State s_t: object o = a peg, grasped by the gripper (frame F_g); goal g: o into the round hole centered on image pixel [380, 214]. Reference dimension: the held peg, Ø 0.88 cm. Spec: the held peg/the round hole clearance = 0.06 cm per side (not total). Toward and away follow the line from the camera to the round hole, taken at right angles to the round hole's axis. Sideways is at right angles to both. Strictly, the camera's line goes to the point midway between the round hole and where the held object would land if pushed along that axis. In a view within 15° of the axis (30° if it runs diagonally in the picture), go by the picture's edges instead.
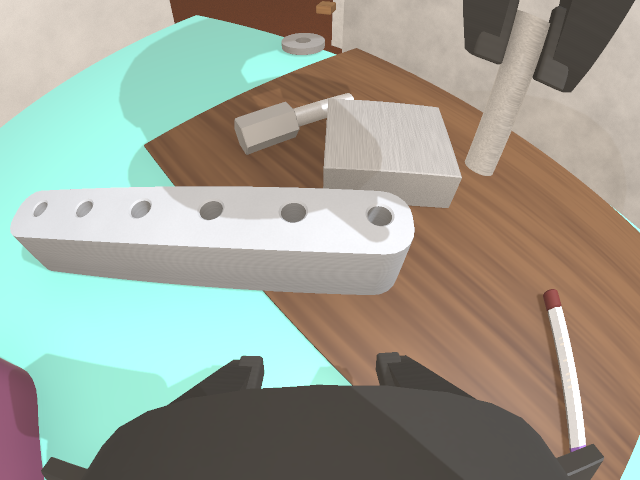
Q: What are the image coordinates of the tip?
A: (478, 167)

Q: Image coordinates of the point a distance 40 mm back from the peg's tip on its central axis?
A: (528, 33)

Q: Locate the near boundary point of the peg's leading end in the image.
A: (478, 173)

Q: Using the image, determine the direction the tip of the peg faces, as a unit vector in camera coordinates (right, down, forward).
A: [-0.13, 0.73, 0.67]

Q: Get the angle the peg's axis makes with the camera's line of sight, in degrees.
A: 68°

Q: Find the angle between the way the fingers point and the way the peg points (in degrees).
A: 7°

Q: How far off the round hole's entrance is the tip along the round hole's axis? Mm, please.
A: 43 mm

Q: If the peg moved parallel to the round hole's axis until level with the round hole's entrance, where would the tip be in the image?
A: (438, 249)

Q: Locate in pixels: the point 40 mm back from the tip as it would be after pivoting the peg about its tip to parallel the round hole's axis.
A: (530, 39)

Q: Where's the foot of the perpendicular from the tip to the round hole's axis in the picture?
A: (399, 126)

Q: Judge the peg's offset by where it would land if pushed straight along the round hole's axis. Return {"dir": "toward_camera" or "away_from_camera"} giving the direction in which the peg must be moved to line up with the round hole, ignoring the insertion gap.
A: {"dir": "away_from_camera"}

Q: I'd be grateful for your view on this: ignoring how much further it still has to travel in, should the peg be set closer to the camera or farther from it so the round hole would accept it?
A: farther

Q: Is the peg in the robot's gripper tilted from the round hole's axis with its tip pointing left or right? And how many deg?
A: left, 1°

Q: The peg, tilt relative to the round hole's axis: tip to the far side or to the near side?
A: near side

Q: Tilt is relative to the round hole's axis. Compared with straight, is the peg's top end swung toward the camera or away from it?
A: The top end is swung away from the camera.
